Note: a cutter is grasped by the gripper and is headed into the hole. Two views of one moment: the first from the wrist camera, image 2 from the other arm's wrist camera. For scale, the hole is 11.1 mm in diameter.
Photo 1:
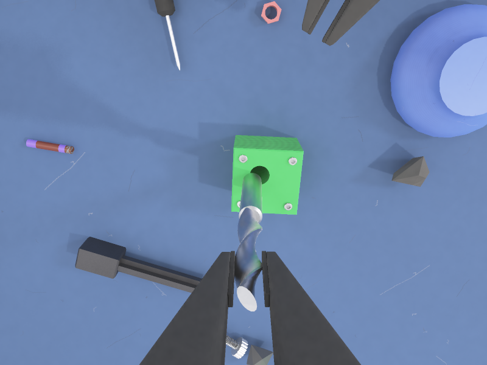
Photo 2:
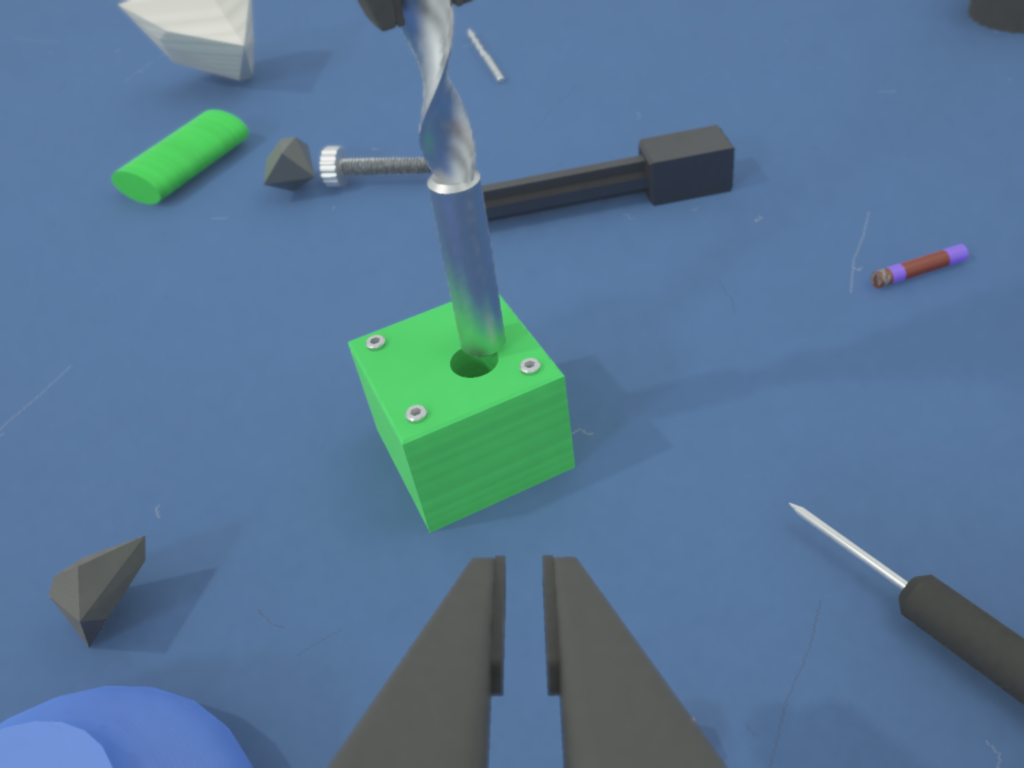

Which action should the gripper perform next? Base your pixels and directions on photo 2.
Move the cutter 2.8 mm to the left and 4.4 mm toward the viewer. Then guide it straight in.
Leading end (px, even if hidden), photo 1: (252, 181)
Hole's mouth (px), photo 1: (259, 175)
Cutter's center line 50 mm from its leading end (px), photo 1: (250, 225)
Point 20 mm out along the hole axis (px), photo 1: (260, 188)
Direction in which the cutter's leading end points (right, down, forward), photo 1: [0.04, -0.38, 0.92]
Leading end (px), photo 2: (483, 344)
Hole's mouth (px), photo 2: (474, 360)
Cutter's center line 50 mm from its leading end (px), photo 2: (446, 141)
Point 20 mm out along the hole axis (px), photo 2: (459, 290)
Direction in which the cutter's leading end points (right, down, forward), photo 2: [0.12, 0.74, 0.66]
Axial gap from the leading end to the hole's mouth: 0.3 mm
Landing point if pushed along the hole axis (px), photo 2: (483, 345)
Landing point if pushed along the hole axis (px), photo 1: (252, 180)
